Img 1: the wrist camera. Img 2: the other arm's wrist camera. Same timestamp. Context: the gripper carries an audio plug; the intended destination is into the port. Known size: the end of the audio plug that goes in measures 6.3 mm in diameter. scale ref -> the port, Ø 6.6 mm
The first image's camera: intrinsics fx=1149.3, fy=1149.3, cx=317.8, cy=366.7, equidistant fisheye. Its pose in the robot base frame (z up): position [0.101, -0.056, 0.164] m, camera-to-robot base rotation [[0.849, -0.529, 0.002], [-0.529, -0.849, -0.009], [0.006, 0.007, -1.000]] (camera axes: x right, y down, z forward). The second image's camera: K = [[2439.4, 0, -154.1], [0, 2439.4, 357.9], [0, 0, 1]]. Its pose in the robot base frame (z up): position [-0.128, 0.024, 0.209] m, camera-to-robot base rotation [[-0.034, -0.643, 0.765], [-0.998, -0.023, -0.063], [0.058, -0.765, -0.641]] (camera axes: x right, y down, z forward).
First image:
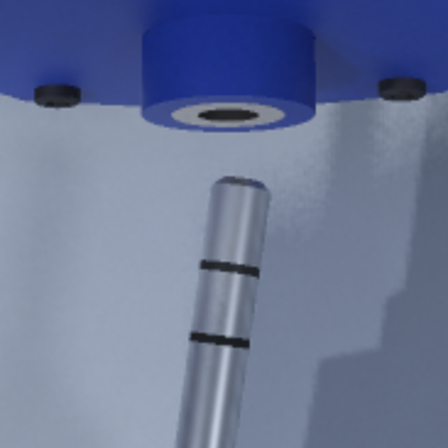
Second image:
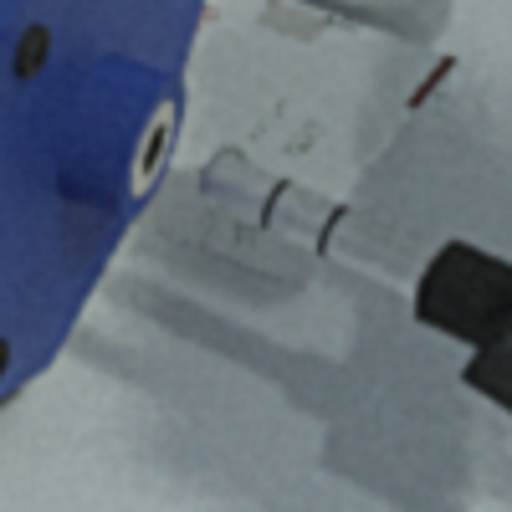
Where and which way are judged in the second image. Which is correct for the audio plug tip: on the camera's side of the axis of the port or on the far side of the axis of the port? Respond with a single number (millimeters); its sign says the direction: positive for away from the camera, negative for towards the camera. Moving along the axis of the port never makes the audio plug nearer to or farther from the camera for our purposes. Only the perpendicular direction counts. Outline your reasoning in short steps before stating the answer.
The second image: tip at (209, 173), port at (153, 149)
The first image: tip at (242, 180), port at (228, 115)
Let g be the gap along the axis, d the offset away from the second image's camera, and s the offset downward in the second image
s ≈ 0.5 mm
In the second image it looks 7.1 mm out along the axis: 0.97 g + 0.26 d = 7.1
In the first image it looks 1.5 mm across the axis (right is positive): 0.85 d - 0.52 s = 1.5
Solving: g = 6.8 mm, d = 2.1 mm
=> 2.1
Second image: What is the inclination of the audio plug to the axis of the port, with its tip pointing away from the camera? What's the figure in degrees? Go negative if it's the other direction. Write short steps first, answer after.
If it were straight, the audio plug would be seen about 76° from end-on
It's seen about 69° from end-on
Its rear end leans 76 - 69 = 7° towards the camera, so its tip points away from the camera
=> 7
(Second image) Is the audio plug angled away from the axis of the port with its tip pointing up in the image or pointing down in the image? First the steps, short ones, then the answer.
Tip at (209, 173)
30 mm back along its center line: (436, 279)
If it were straight, that would be at (452, 259)
The difference has a component of 23.7 px down in the image
At about 8.91 px/mm, that's 23.7 / 8.91 = 2.7 mm
Its rear end leans asin(2.7 / 30) = 5° that way, so its tip points up in the image
=> up
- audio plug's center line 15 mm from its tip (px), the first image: (222, 321)
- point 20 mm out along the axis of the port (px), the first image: (228, 305)
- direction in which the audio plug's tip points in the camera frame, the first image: [0.14, -0.99, -0.01]
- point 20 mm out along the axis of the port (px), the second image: (312, 205)
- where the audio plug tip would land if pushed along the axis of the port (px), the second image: (156, 154)
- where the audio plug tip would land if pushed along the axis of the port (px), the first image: (242, 118)
